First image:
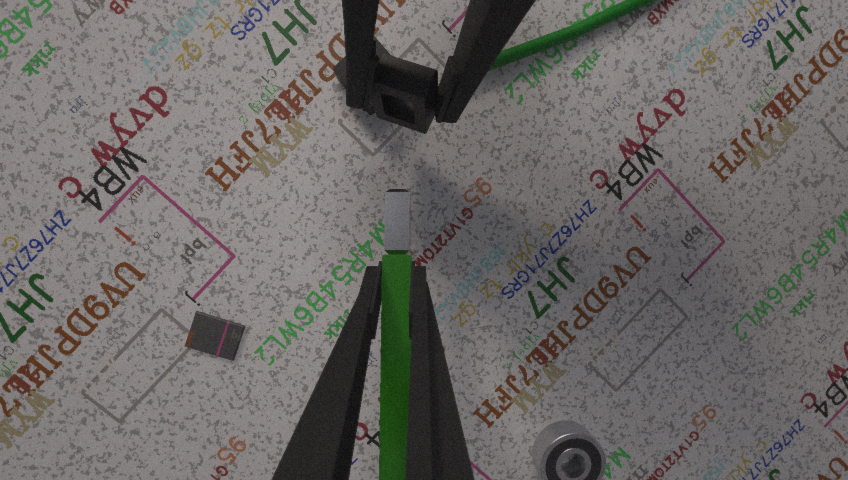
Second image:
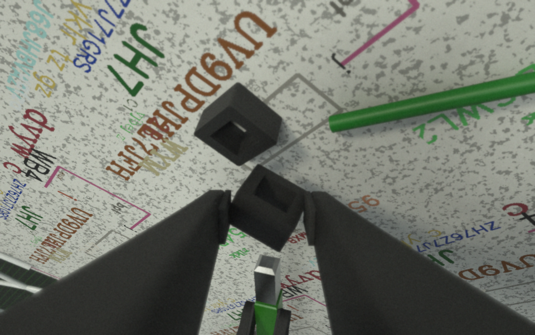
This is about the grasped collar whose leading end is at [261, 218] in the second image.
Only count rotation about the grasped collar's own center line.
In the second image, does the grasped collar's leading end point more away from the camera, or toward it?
away

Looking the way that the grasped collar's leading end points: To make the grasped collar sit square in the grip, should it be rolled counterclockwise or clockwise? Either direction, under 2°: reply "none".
counterclockwise

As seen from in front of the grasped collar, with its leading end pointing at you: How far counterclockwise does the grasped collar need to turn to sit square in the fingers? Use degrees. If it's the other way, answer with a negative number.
-19

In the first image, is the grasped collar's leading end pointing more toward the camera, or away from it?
toward

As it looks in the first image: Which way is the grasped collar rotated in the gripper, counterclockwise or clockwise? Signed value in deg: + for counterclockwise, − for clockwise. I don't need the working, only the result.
19
